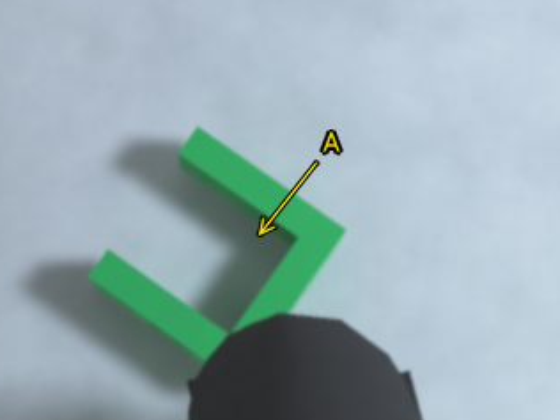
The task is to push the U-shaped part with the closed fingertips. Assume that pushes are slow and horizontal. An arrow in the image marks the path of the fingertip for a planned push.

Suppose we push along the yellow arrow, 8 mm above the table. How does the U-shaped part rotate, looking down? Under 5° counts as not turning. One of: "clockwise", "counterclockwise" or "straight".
straight
